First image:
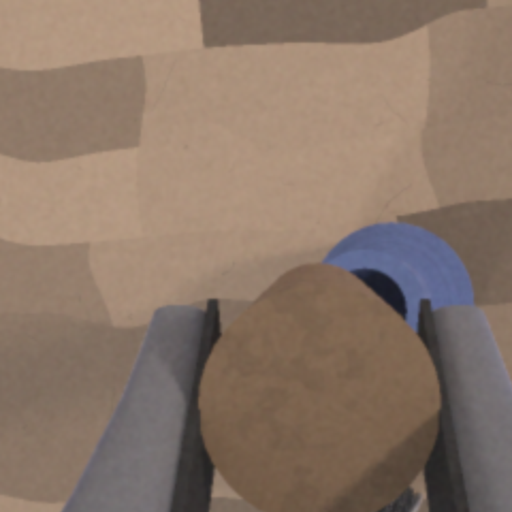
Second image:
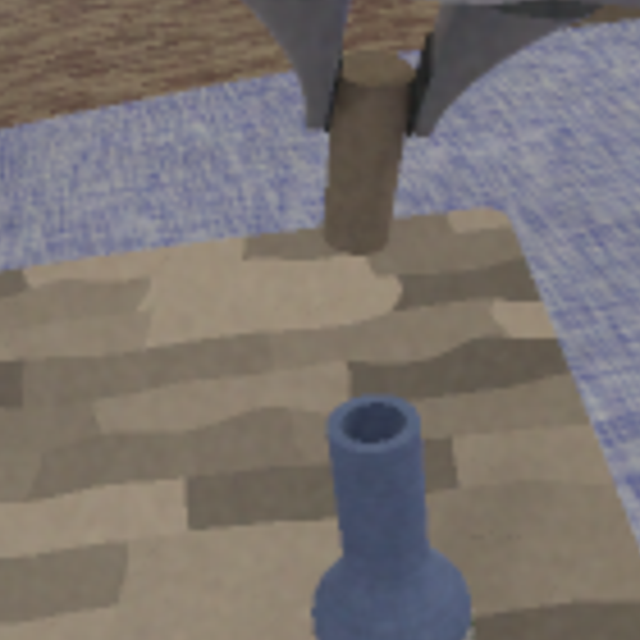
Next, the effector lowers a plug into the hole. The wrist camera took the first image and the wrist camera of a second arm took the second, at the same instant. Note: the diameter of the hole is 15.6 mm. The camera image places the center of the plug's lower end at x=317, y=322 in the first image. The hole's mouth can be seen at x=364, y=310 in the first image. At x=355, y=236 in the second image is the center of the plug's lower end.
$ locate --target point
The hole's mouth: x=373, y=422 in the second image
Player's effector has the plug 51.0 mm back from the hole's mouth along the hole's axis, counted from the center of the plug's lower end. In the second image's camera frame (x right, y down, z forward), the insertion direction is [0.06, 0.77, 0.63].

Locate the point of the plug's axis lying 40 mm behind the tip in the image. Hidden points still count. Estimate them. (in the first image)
x=319, y=402
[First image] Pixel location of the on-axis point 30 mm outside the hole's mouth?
x=342, y=316
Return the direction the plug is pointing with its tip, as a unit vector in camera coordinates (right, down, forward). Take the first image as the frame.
[-0.01, -0.05, 1.00]
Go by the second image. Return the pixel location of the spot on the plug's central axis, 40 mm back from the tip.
x=374, y=73
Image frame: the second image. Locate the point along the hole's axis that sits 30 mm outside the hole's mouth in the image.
x=363, y=317
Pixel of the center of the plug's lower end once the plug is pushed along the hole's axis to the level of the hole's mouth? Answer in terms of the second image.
x=373, y=422
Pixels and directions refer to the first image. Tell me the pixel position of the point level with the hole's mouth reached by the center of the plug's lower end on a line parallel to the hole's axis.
x=364, y=310
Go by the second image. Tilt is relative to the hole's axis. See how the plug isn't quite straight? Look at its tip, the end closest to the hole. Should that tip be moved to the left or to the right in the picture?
Right
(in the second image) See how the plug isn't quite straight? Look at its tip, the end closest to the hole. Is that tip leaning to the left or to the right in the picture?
Left
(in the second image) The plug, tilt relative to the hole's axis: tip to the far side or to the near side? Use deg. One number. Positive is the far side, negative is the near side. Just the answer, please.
5
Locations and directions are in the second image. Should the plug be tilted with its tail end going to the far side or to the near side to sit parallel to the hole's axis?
far side
